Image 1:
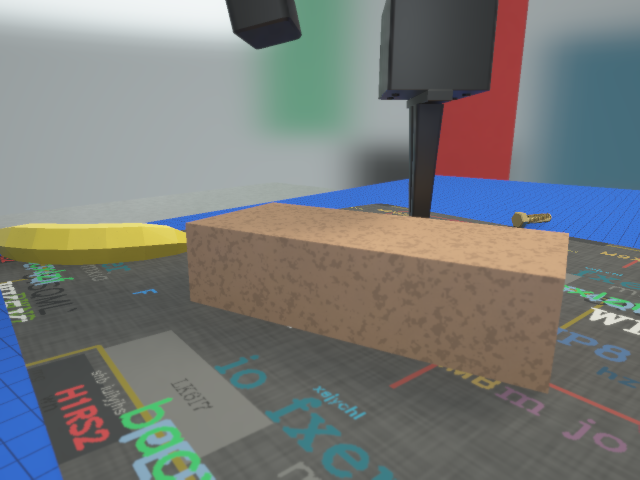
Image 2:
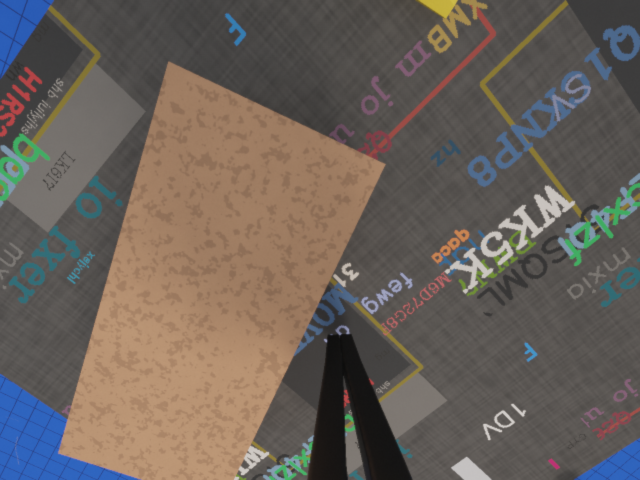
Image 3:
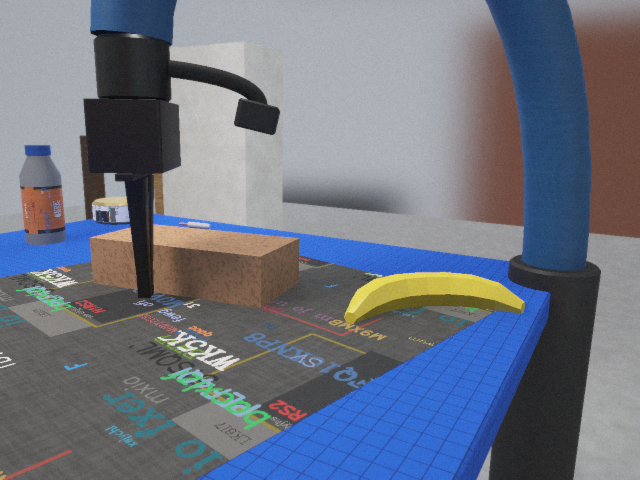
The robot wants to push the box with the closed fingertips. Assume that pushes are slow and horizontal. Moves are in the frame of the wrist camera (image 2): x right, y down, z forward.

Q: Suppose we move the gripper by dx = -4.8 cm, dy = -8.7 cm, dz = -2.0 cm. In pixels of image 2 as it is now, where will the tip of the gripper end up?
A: (252, 194)

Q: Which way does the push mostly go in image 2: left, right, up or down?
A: up

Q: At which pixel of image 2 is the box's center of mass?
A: (220, 303)

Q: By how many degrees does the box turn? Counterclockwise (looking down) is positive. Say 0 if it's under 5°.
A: 31
